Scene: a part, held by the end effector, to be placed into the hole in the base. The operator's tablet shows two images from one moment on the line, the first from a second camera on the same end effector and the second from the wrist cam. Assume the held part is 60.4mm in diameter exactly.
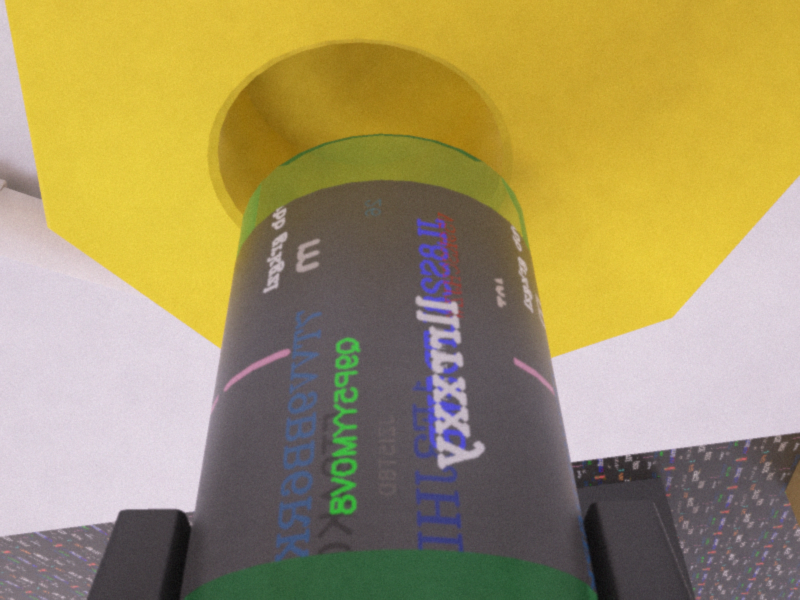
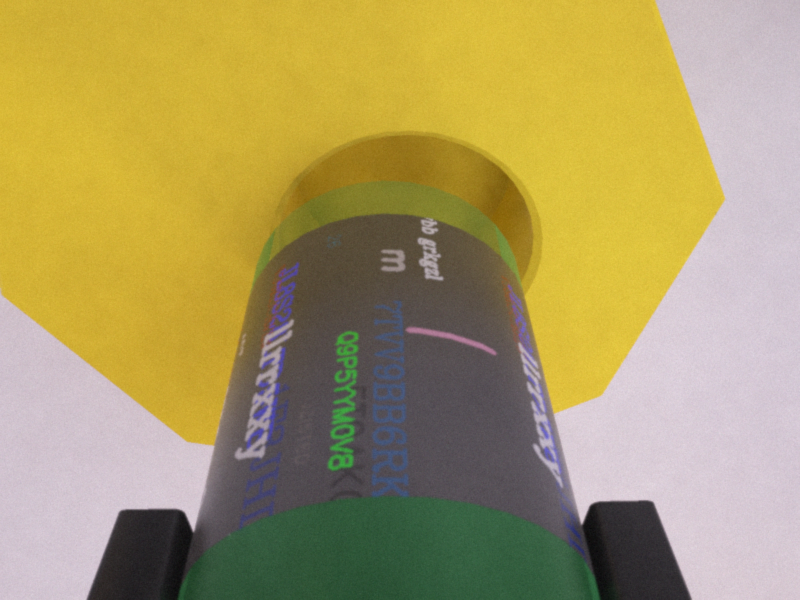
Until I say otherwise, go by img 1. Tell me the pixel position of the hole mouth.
[361, 177]
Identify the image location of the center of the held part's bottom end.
[384, 240]
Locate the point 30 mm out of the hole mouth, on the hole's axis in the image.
[361, 276]
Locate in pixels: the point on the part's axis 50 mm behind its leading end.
[387, 452]
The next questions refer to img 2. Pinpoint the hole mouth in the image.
[406, 256]
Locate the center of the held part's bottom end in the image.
[387, 291]
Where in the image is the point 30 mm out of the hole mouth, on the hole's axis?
[408, 336]
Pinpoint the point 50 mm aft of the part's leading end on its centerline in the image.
[388, 467]
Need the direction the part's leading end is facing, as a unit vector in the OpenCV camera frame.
[-0.02, -0.63, 0.77]
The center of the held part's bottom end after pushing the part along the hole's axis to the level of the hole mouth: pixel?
[387, 247]
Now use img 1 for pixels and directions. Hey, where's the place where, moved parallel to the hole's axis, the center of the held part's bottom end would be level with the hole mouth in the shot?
[382, 186]
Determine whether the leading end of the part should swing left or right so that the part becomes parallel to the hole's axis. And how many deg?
0 deg
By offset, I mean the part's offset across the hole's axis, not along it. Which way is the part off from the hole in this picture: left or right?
right
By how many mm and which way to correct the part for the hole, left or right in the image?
4.8 mm left
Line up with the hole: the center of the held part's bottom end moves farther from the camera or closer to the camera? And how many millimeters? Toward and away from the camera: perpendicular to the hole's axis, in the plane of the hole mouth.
Closer, 2.8 mm
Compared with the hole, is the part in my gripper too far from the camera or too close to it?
It's too far from the camera.
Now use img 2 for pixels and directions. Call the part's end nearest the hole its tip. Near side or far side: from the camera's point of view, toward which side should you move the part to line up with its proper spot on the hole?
Far side
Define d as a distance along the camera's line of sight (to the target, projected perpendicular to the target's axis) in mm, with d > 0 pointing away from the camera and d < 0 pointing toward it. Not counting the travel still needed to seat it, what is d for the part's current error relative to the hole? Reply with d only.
-2.9
